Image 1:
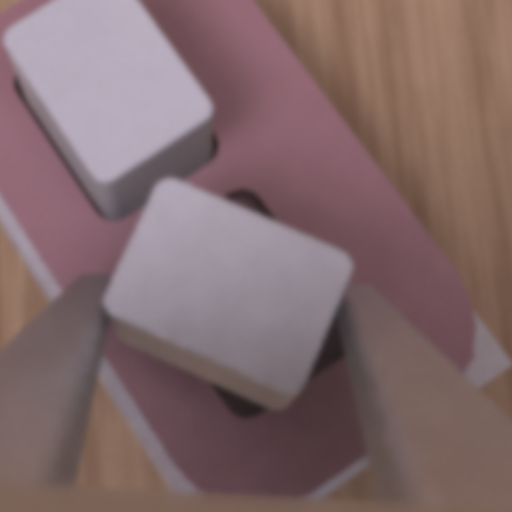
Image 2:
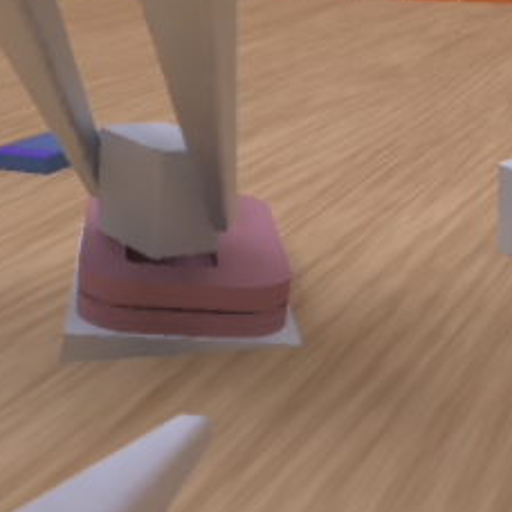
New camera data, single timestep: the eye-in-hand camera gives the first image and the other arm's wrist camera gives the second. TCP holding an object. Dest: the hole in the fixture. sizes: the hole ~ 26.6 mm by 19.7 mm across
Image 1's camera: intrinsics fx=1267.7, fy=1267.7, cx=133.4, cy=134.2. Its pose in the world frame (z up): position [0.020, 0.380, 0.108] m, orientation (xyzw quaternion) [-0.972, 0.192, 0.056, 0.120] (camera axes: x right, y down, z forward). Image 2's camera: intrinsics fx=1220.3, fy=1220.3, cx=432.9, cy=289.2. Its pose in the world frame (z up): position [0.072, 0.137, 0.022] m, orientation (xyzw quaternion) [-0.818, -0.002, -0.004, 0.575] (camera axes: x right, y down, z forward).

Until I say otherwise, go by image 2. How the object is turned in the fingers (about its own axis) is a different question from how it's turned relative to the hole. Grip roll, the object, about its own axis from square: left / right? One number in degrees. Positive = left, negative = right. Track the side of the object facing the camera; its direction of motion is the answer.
22
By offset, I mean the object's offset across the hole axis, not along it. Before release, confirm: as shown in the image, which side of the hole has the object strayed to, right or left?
Left
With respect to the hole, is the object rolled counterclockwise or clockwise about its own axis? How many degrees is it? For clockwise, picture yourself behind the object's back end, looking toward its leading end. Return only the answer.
32° counterclockwise
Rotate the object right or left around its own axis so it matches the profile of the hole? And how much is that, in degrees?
32° left
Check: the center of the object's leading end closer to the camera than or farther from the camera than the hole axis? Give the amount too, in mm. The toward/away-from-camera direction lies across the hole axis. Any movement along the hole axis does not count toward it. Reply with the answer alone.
0.2 mm closer
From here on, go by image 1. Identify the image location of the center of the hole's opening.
(244, 300)
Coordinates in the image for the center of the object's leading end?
(223, 313)
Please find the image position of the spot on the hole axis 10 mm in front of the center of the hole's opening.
(247, 288)
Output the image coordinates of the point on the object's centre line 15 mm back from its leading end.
(226, 294)
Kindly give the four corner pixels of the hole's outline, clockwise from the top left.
(127, 259), (247, 180), (363, 343), (240, 427)
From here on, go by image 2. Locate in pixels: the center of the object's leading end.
(156, 239)
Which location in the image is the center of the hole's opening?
(171, 247)
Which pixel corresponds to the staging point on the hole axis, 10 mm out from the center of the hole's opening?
(174, 204)
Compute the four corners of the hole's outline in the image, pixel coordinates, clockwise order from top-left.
(127, 227), (212, 233), (219, 268), (125, 262)
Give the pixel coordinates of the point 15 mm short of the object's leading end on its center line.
(161, 174)
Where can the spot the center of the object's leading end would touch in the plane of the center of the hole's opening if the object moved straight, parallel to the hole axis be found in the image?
(156, 246)
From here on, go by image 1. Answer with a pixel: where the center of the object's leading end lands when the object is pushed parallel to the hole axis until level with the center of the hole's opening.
(223, 315)
